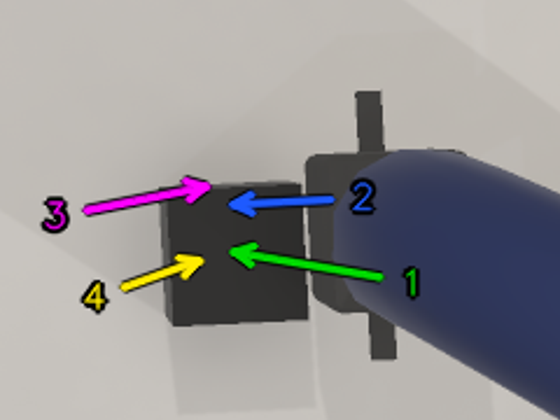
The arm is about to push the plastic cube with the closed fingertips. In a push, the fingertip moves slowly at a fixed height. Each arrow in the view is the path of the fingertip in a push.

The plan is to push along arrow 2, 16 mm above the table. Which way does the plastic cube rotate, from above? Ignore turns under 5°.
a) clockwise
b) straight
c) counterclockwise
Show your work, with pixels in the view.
The push goes from (330, 199) to (233, 204).
In the view, it goes mostly left.
The center of mass is at (231, 251).
The push's line passes above the center of mass.
Pushing left, above the center of mass, turns it counterclockwise.
Answer: c
